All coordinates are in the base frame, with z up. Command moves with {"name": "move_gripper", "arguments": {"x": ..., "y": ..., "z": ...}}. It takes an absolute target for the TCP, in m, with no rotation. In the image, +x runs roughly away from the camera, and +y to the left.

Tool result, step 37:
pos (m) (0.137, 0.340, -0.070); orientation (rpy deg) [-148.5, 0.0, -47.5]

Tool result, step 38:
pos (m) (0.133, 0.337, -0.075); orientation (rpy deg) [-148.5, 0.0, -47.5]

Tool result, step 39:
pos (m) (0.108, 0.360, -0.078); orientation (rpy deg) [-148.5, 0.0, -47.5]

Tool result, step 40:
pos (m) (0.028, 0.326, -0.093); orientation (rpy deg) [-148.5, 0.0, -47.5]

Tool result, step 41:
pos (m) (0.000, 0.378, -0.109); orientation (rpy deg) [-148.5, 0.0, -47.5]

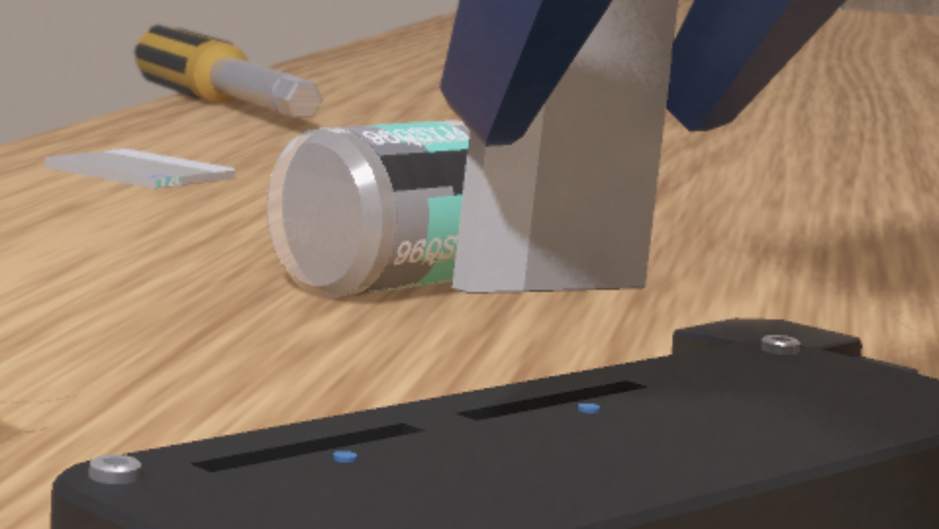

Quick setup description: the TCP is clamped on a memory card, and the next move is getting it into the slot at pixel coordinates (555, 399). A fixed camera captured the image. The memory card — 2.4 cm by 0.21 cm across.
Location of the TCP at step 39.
(0.108, 0.360, -0.078)
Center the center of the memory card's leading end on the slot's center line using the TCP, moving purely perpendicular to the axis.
{"name": "move_gripper", "arguments": {"x": 0.011, "y": 0.376, "z": -0.109}}
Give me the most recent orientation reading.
[-148.5, 0.0, -47.5]
